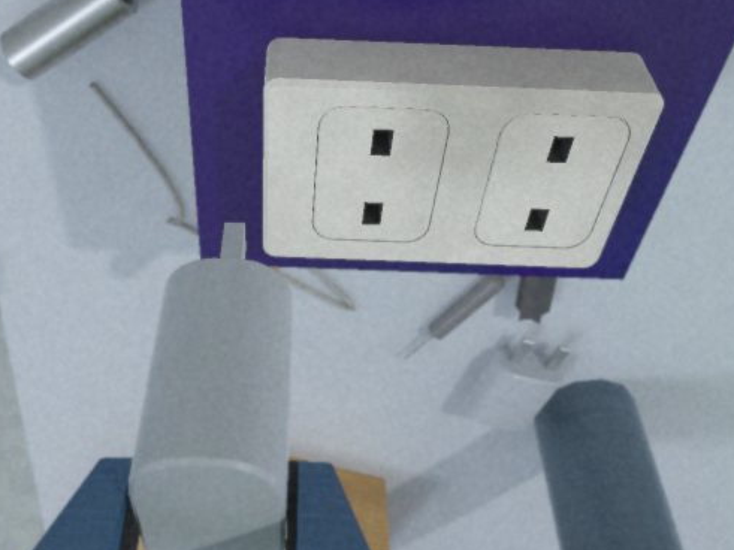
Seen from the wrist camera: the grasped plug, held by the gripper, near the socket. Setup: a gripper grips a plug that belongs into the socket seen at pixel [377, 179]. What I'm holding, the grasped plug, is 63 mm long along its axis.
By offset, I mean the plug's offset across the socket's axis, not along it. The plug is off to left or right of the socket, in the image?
Left
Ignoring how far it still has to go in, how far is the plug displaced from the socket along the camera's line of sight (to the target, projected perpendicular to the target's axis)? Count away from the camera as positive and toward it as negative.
-12.5 mm
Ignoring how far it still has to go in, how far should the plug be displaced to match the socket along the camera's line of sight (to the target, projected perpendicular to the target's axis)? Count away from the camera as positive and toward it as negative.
+12.5 mm
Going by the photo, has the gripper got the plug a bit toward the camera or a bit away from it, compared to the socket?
A bit toward the camera, 12.5 mm.
